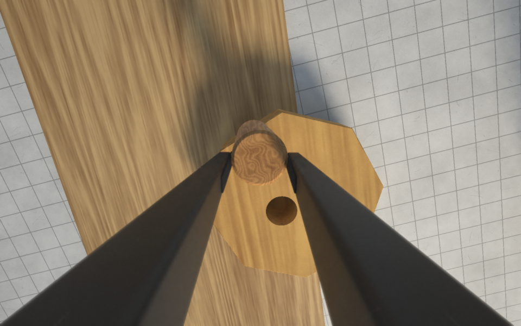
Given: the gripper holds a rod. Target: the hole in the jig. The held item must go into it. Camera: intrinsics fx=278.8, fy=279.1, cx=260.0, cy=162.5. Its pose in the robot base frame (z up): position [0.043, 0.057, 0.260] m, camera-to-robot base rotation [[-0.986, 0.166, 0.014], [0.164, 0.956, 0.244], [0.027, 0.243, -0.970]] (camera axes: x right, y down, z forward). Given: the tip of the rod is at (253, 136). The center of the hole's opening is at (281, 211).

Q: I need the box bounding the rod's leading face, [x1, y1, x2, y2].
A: [238, 121, 268, 151]

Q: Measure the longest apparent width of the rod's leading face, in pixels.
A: 30

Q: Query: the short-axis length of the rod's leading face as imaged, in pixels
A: 30

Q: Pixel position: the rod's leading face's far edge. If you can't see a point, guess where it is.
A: (256, 151)

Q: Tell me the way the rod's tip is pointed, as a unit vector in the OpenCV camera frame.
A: [-0.05, -0.20, 0.98]

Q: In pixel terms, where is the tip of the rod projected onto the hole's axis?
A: (281, 211)

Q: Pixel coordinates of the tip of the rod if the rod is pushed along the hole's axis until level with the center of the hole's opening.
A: (253, 136)

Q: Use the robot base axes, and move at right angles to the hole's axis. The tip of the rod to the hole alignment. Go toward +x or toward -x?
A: -x

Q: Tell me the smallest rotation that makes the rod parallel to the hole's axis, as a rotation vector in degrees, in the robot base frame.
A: [-2, 2, 0]

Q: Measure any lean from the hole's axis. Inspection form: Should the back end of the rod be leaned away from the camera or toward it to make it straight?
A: The back end should be leaned 2° away from the camera.

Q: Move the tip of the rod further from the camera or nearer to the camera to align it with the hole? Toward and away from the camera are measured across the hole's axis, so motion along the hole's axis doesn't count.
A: Further

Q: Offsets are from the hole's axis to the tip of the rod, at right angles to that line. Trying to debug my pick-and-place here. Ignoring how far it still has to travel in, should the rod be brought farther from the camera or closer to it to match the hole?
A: Farther

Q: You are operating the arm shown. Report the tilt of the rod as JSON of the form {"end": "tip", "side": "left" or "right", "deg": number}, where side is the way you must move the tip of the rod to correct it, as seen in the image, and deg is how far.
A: {"end": "tip", "side": "right", "deg": 2}

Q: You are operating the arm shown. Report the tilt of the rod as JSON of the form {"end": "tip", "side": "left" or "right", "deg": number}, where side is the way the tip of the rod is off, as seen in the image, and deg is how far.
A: {"end": "tip", "side": "left", "deg": 2}

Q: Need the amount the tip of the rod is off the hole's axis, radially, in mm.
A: 68.1
